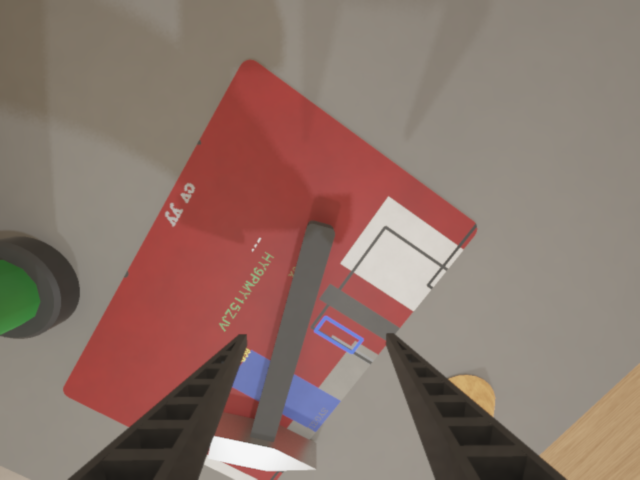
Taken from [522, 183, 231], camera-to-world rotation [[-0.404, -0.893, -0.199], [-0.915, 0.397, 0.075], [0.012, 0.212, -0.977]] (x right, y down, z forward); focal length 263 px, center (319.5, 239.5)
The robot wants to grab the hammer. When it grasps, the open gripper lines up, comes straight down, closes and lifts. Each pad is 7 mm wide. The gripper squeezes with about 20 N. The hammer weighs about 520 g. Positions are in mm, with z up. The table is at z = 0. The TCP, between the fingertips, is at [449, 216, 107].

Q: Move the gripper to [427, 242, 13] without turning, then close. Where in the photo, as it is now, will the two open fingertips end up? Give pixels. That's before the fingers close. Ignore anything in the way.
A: [258, 309] and [339, 309]

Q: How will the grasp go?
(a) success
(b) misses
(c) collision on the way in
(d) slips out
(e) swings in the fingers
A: e

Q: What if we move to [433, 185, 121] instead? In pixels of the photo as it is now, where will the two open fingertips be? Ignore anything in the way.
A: [311, 360] and [464, 359]

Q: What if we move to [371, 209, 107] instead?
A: [318, 444] and [443, 443]

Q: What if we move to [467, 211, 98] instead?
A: [243, 299] and [378, 299]

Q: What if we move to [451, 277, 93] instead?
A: [158, 360] and [282, 359]
